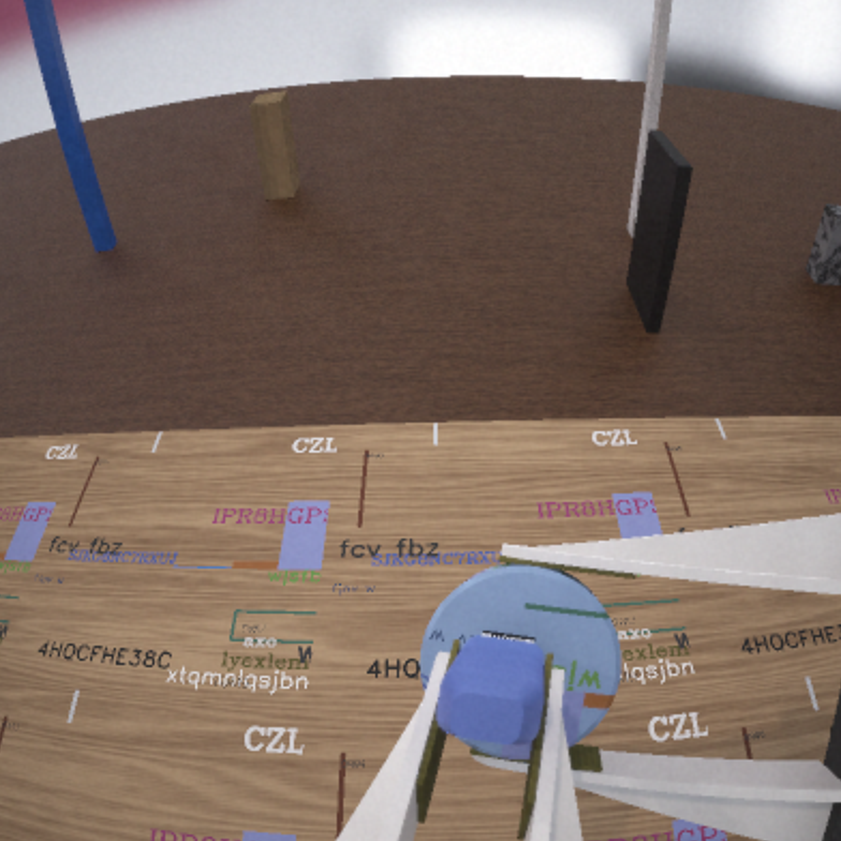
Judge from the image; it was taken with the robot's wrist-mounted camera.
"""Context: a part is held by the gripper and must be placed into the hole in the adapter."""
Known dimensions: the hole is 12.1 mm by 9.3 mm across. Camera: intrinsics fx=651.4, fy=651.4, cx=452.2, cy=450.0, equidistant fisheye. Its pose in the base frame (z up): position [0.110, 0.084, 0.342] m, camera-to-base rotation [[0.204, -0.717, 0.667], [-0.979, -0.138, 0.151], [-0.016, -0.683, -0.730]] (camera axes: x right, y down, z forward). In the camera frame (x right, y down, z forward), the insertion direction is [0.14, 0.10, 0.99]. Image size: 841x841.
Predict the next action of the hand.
It's lined up and straight, so push it straight in.
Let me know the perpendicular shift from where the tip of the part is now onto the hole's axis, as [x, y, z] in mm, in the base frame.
[-0.1, 0.0, -0.1]
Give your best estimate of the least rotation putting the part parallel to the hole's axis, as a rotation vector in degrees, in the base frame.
[0, 0, 0]
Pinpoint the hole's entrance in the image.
(506, 649)
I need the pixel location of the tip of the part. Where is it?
(506, 650)
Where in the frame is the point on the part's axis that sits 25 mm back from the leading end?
(498, 677)
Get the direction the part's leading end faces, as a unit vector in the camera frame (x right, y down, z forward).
[0.14, 0.10, 0.99]
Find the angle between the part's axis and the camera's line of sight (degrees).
12°
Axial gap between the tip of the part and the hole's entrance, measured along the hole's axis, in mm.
Hard to tell when looking along the axis: roughly 0 to 16 mm. A side view would help.
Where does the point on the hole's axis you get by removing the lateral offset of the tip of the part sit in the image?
(506, 651)
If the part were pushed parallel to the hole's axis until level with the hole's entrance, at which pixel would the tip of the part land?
(506, 648)
